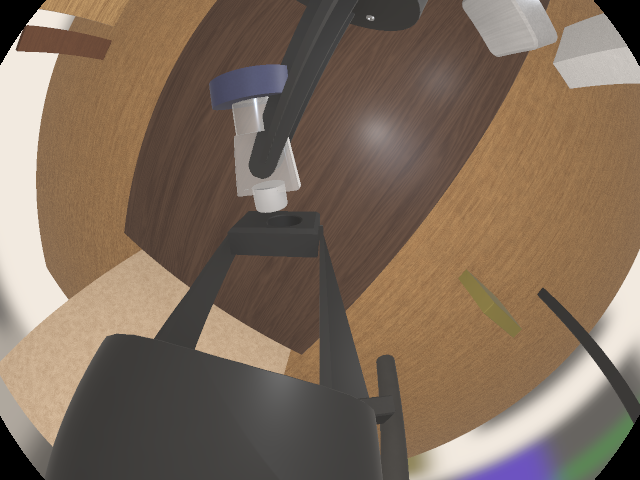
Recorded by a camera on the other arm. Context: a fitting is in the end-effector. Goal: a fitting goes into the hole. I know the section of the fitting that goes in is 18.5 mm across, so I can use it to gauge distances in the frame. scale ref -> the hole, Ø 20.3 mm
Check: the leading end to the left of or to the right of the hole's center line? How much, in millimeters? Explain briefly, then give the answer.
Leading end at (272, 206), hole at (284, 220)
Gap along the axis ≈ 8.2 mm
Pushed straight in, it lands at (272, 219)
Its miss has a component of 11.4 px to the left
Scale that way ≈ 1.71 px/mm
Offset = 11.4 / 1.71 = 6.7 mm
Final answer: left, 6.7 mm
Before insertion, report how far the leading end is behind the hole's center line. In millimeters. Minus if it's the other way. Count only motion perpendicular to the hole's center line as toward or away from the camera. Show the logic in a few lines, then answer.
Leading end at (272, 206), hole at (284, 220)
Gap along the axis ≈ 8.2 mm
Pushed straight in, it lands at (272, 219)
Its miss has a component of 1.0 px away from the viewer
Scale that way ≈ 0.56 px/mm
Offset = 1.0 / 0.56 = 1.8 mm
Final answer: 1.8
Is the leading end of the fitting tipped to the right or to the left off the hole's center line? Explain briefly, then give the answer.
Leading end at (272, 206)
50 mm back along its center line: (258, 118)
If it were straight, that would be at (269, 118)
The difference has a component of 10.6 px to the left
At about 1.9 px/mm, that's 10.6 / 1.9 = 5.6 mm
Its tail end leans asin(5.6 / 50) = 6° that way, so its leading end points to the right
Final answer: right
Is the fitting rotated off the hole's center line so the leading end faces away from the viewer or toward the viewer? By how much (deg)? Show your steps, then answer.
If it were straight, the fitting would be seen about 74° from end-on
It's seen about 70° from end-on
Its tail end leans 74 - 70 = 4° toward the viewer, so its leading end points away from the viewer
Final answer: away, 4°
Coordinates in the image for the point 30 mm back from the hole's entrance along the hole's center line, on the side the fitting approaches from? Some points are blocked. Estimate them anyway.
(282, 168)
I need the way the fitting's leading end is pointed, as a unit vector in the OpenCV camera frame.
[0.09, 0.86, 0.50]
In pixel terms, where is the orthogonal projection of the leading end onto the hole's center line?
(283, 206)
